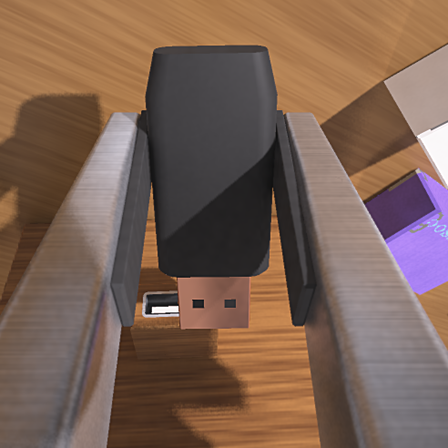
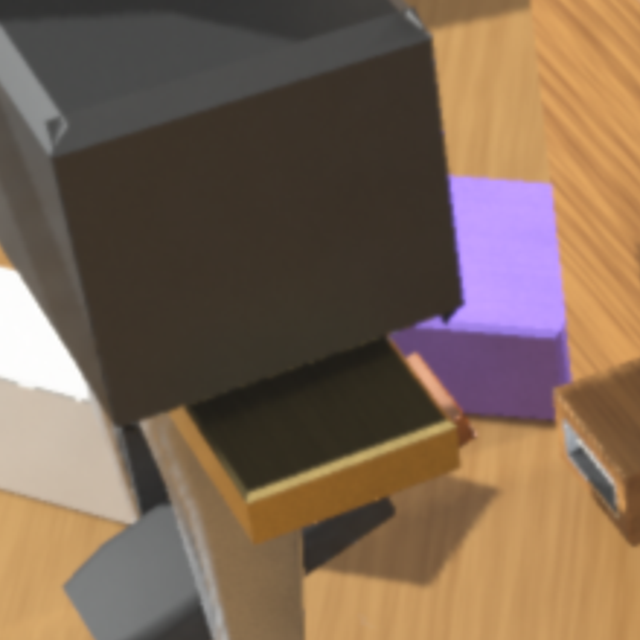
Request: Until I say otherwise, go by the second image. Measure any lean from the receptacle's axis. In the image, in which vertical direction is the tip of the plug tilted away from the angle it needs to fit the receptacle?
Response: Up
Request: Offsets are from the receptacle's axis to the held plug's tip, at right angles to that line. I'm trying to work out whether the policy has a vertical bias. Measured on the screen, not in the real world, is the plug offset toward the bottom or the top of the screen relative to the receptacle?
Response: Top
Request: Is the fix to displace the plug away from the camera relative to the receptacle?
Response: Yes
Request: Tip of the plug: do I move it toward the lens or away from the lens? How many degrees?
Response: Away from the lens, 13°
